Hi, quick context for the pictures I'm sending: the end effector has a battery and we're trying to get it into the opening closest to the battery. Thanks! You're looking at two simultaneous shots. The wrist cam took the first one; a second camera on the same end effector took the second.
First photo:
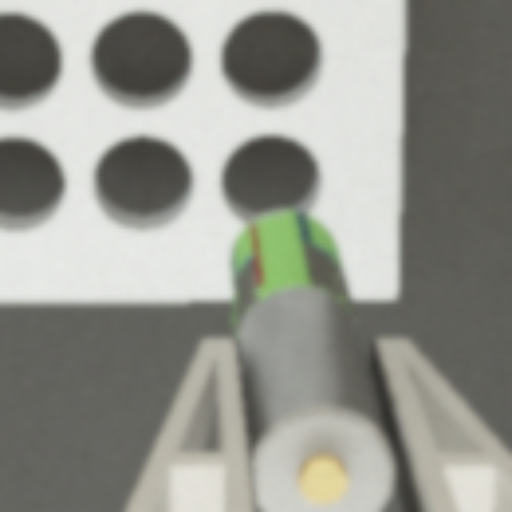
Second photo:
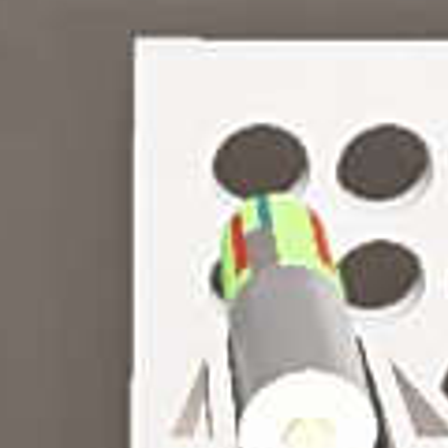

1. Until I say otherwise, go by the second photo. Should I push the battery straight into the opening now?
Yes. It's lined up and straight, so push it straight in.
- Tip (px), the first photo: (284, 260)
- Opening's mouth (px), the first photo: (271, 182)
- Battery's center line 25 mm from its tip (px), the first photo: (301, 353)
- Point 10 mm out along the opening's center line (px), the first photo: (275, 209)
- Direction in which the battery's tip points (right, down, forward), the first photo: [0.00, -0.21, 0.98]
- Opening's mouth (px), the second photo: (261, 170)
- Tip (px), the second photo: (274, 242)
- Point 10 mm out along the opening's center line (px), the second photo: (265, 195)
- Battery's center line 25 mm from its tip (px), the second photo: (289, 327)
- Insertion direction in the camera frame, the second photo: [0.00, -0.21, 0.98]
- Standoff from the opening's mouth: 27 mm
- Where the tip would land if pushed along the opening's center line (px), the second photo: (261, 170)
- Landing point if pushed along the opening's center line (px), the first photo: (271, 182)
